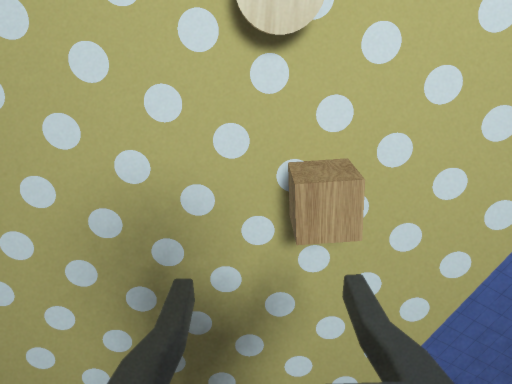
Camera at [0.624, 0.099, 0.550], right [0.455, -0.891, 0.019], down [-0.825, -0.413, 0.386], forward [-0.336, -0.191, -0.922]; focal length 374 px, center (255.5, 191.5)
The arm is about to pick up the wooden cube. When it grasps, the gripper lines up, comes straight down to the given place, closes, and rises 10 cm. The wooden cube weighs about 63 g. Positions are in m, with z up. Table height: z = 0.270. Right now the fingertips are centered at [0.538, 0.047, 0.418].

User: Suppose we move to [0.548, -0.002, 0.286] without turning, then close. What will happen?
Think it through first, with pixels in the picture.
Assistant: Open fingertips: [280, 196] and [363, 194]
Their height above the table: 0.016 m
Way in: clear.
The fingers overlap it by 0.031 m from their tips.
Width at the pads: 0.047 m
Once gripped, the pads press on it head-on.
Weight: about 63 g
Center of mass: [323, 199], 0.001 m horizontally from the middle of where it's gripped
The pads can hold that.
Answer: It's held firmly, and lifts cleanly.

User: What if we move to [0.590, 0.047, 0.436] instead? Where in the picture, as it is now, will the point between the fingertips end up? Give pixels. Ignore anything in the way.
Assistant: [342, 211]

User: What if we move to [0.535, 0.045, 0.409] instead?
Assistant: [266, 283]

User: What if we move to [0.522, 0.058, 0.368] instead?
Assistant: [232, 247]

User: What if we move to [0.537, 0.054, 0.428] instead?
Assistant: [252, 301]

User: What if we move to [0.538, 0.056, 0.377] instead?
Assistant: [248, 233]

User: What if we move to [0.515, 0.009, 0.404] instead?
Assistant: [312, 333]

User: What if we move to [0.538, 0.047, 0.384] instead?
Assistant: [265, 248]

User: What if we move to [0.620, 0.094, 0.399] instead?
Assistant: [255, 53]
